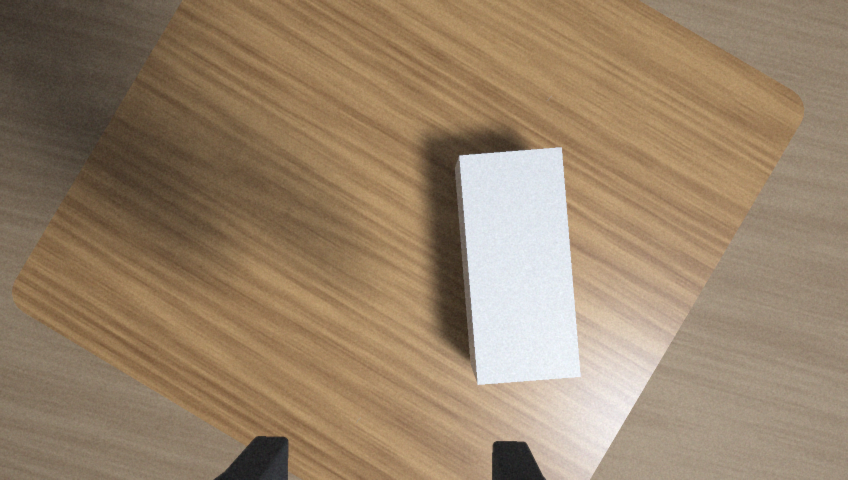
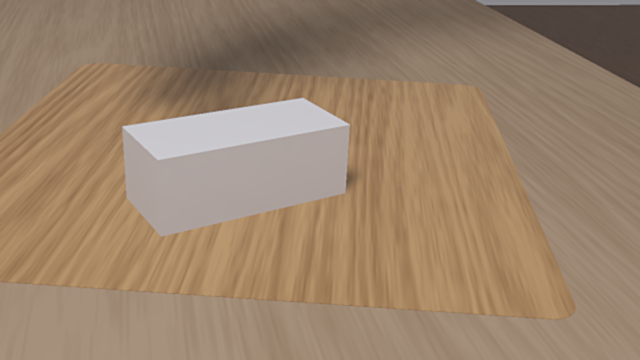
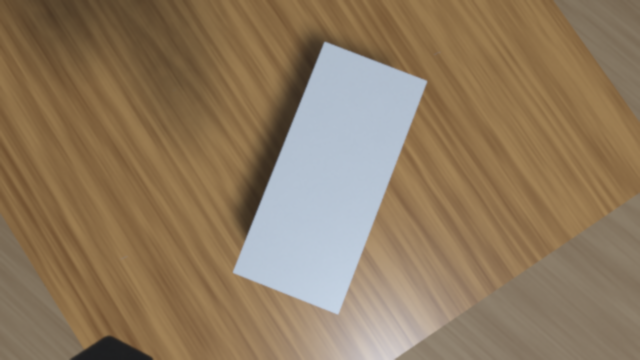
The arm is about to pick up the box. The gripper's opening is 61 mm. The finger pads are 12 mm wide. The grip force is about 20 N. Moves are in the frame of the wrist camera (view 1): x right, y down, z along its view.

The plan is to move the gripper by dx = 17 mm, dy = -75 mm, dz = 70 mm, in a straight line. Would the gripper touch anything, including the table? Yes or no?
No

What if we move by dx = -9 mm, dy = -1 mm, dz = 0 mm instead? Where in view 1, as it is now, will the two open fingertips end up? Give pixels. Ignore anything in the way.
(257, 459) and (460, 463)

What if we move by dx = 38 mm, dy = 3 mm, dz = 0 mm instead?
(413, 471) and (617, 475)
